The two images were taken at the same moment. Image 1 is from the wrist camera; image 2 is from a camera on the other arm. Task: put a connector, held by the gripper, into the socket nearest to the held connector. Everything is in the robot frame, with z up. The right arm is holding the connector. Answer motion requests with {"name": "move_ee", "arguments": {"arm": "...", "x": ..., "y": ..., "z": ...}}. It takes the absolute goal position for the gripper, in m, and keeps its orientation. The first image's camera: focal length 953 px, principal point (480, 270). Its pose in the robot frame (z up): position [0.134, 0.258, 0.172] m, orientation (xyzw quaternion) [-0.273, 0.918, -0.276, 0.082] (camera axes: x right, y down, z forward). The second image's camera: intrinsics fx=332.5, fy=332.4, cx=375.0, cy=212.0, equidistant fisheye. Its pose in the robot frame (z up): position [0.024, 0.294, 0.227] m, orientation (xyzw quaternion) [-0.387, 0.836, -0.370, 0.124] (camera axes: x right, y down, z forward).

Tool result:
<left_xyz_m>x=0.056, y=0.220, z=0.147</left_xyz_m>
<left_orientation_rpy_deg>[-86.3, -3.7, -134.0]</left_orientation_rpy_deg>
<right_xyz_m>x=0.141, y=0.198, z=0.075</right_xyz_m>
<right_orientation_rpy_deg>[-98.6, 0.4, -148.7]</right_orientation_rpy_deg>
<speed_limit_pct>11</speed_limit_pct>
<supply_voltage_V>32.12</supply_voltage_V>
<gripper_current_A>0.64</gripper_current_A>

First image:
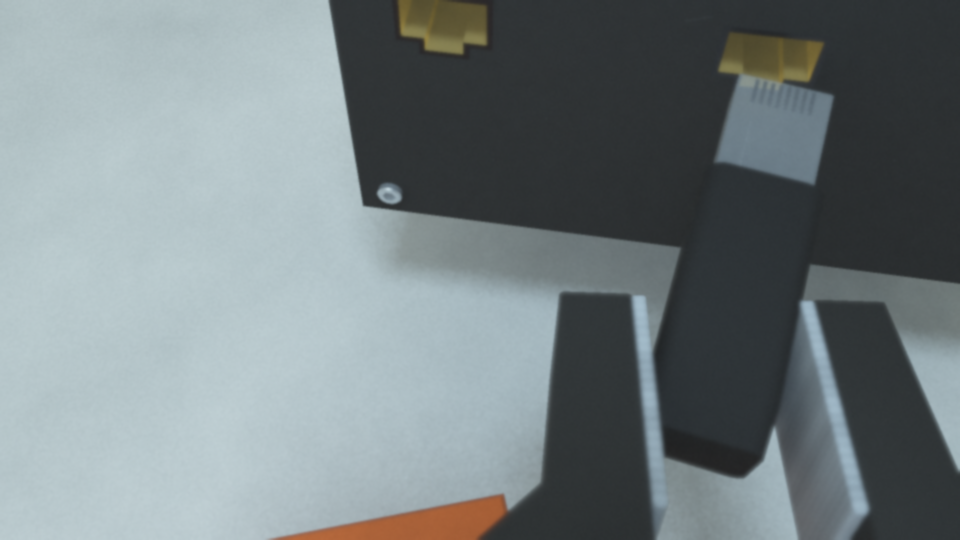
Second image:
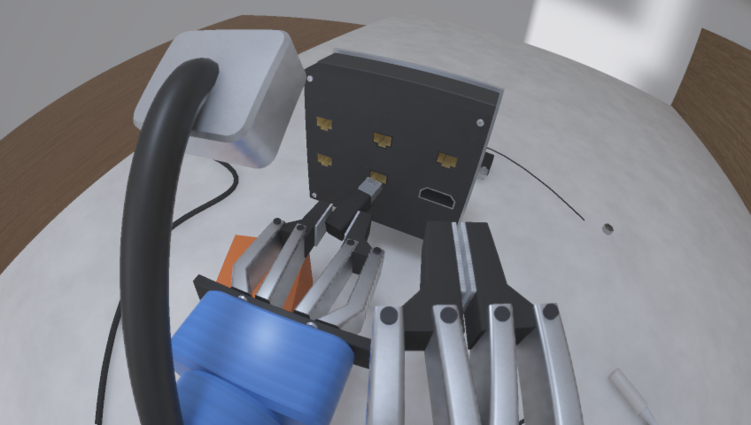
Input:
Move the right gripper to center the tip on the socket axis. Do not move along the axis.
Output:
{"name": "move_ee", "arguments": {"arm": "right", "x": 0.142, "y": 0.198, "z": 0.074}}
